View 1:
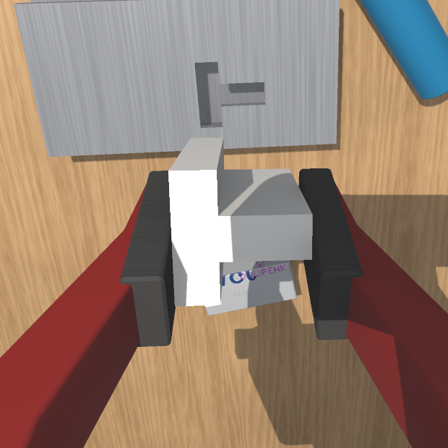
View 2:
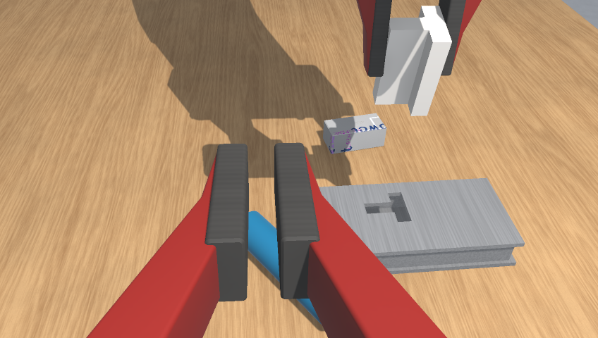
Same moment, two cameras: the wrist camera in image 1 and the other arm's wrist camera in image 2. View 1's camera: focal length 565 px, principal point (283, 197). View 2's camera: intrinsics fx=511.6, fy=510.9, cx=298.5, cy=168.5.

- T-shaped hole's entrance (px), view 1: (231, 94)
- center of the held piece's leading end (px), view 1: (241, 185)

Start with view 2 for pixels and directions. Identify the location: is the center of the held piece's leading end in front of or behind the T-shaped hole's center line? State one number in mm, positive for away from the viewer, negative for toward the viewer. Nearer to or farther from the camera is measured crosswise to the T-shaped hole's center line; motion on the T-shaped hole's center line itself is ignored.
0
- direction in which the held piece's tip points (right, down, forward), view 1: [-0.08, -0.23, 0.97]
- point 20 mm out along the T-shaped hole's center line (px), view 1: (230, 112)
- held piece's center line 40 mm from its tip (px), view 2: (415, 31)

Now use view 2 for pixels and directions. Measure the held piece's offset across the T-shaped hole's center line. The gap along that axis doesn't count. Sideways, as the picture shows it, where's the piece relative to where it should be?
Too far left

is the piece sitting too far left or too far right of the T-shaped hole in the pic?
too far left

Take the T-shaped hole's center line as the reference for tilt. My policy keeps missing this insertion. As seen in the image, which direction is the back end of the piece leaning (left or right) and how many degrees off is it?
Right, 3.9 degrees

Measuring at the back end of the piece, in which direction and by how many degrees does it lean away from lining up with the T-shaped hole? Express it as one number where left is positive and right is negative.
-3.9°
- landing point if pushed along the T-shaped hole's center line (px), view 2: (380, 206)
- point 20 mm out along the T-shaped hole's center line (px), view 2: (390, 181)
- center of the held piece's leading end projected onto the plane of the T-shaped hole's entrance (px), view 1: (240, 98)
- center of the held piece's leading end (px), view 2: (397, 98)
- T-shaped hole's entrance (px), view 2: (385, 207)

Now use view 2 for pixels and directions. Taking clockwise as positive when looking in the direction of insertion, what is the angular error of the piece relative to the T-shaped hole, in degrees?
2.2°

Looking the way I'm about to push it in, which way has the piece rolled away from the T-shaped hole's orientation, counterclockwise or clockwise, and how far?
Clockwise, 2.2°.

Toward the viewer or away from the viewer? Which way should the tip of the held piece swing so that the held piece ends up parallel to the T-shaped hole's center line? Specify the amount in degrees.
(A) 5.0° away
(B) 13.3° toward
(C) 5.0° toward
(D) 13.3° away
B

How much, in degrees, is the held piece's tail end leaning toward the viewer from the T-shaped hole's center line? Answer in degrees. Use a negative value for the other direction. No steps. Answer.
13.3
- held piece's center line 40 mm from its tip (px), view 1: (242, 232)
